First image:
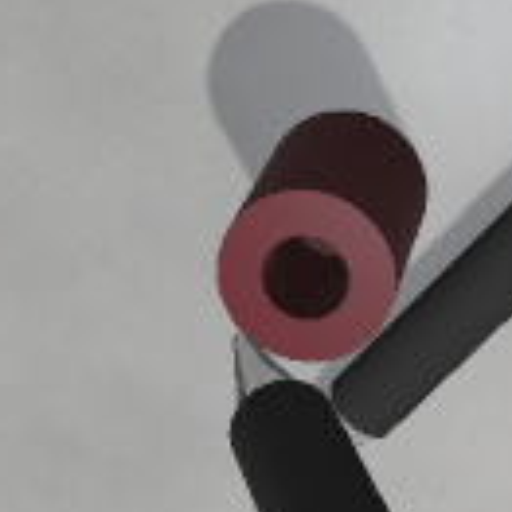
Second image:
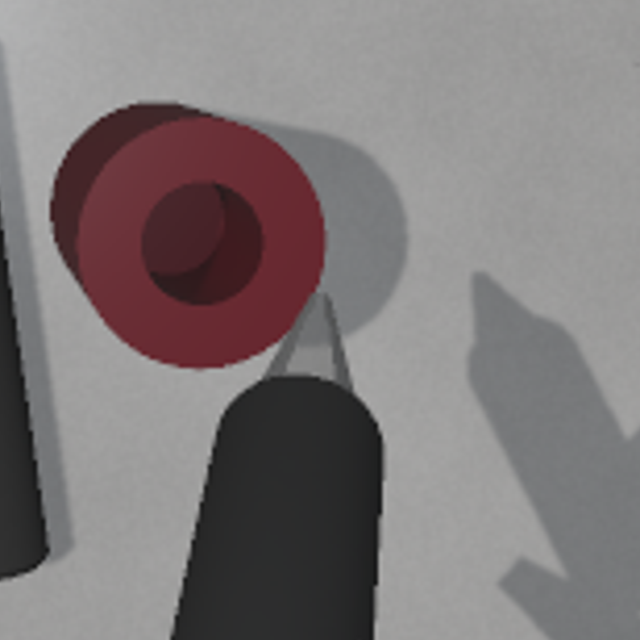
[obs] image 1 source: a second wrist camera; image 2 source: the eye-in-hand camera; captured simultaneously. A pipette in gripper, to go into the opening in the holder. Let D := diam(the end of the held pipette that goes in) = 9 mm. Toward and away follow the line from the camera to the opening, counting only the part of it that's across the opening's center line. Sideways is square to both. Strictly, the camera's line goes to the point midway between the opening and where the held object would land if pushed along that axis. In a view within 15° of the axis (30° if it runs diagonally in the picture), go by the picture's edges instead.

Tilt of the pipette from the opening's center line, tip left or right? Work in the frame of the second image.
Right
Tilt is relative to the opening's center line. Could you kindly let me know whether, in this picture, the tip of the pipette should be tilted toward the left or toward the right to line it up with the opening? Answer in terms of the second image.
The tip should be tilted toward the left.
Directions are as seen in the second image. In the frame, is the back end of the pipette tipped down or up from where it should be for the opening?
down
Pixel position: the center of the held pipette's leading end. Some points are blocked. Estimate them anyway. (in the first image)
(240, 338)
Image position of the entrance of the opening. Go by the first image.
(305, 278)
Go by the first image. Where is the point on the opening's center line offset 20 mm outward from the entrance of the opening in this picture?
(276, 340)
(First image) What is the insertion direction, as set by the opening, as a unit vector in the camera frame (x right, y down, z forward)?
[0.17, -0.54, 0.82]
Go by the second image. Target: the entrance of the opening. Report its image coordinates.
(202, 243)
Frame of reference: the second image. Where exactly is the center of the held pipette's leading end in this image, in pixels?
(319, 302)
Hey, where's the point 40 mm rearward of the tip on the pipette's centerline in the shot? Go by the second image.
(281, 578)
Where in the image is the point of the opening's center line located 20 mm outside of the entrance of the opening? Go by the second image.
(237, 270)
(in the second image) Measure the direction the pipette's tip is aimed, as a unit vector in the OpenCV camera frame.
[0.16, -0.32, 0.94]
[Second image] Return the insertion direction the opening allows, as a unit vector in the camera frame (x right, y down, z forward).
[-0.10, -0.04, 0.99]
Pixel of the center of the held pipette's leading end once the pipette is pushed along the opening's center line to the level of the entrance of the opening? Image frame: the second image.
(253, 256)
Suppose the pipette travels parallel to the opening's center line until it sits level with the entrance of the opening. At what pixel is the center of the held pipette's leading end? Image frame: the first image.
(288, 244)
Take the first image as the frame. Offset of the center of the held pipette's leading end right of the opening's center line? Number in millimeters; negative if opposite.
-3.8
